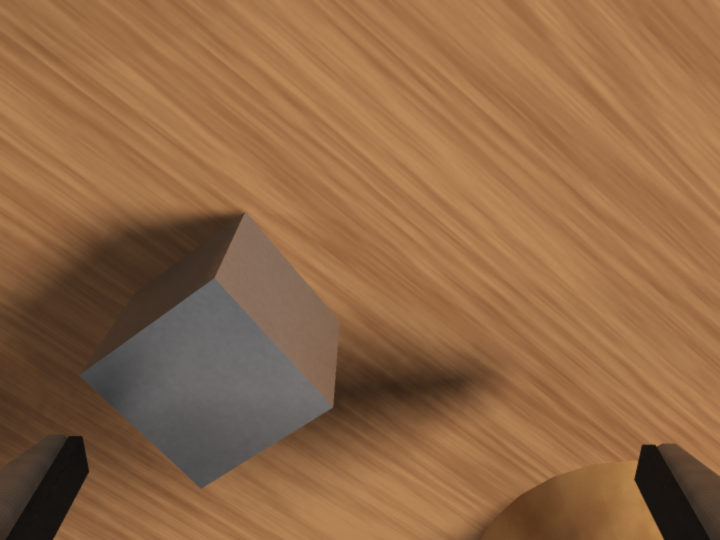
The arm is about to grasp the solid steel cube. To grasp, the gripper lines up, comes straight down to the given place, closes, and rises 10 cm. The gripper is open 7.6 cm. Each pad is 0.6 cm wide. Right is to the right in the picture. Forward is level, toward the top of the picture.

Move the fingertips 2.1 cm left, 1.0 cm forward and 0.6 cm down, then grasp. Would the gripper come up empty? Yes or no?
No
